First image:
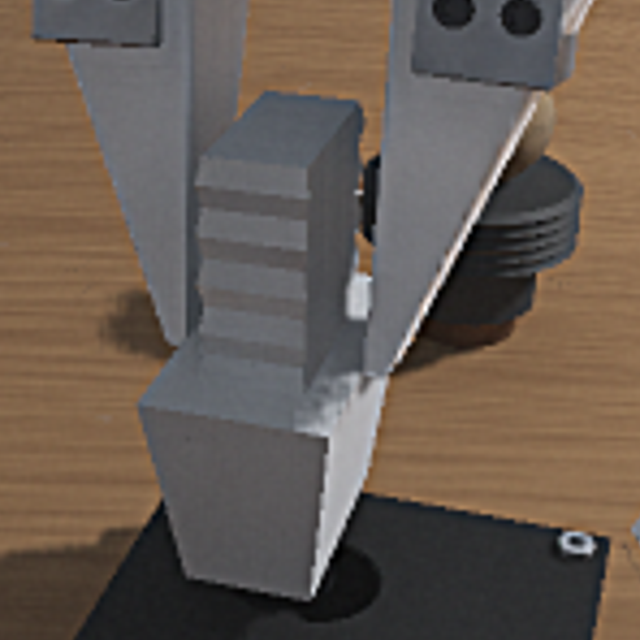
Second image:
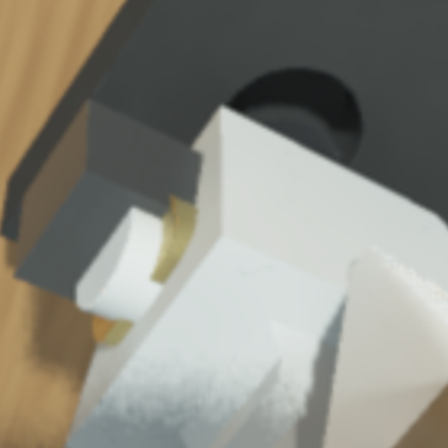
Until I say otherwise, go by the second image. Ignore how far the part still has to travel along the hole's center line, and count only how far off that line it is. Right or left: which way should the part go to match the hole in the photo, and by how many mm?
Right, 3 mm
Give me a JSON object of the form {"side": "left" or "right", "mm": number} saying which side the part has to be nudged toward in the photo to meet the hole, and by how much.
{"side": "right", "mm": 3}
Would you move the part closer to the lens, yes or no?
Yes
